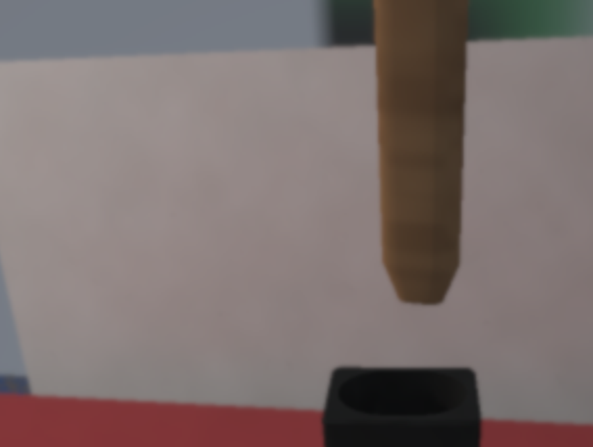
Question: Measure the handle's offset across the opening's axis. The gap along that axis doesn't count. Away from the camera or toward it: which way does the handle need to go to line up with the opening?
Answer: toward
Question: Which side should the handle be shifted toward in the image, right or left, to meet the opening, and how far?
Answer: Left, 2 mm
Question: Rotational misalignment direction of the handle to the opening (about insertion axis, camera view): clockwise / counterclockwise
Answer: clockwise
